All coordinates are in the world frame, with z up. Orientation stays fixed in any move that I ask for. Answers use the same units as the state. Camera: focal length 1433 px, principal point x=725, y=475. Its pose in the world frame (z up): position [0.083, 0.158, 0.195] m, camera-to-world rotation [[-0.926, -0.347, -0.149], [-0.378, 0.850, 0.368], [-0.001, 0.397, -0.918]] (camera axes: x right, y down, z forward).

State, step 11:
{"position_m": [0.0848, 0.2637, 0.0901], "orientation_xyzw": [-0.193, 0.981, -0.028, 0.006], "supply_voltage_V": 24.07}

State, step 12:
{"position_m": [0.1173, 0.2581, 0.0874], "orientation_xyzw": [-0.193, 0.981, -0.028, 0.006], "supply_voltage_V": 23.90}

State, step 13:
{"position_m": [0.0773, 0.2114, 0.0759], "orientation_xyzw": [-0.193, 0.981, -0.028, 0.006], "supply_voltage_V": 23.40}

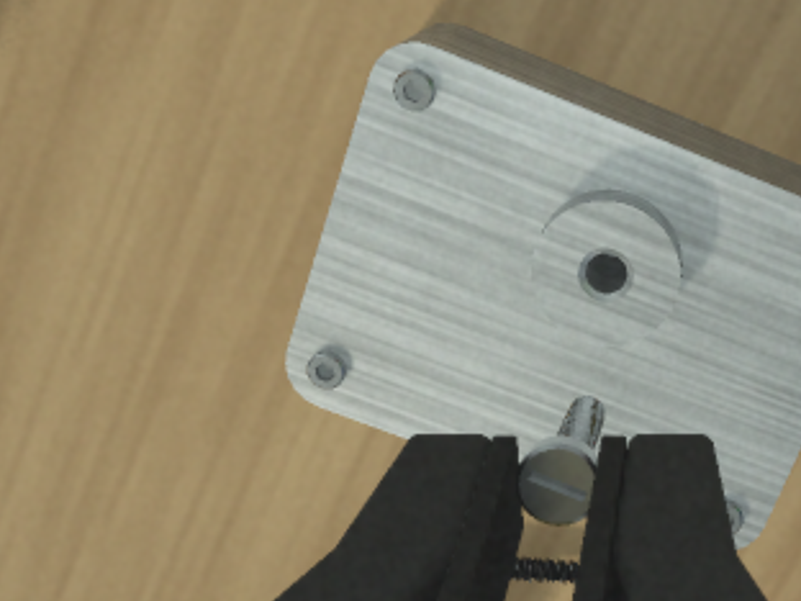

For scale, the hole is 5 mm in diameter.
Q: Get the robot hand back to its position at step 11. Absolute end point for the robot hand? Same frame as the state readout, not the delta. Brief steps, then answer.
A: Now at [0.0773, 0.2114, 0.0759]
Move by [0.0075, 0.0523, 0.0142]
x: 0.0773 + 0.0075 = 0.0848
y: 0.2114 + 0.0523 = 0.2637
z: 0.0759 + 0.0142 = 0.0901
=> [0.0848, 0.2637, 0.0901]
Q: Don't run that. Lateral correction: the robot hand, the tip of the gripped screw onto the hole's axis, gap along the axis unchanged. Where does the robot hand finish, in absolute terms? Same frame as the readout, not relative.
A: [0.0802, 0.2029, 0.0759]
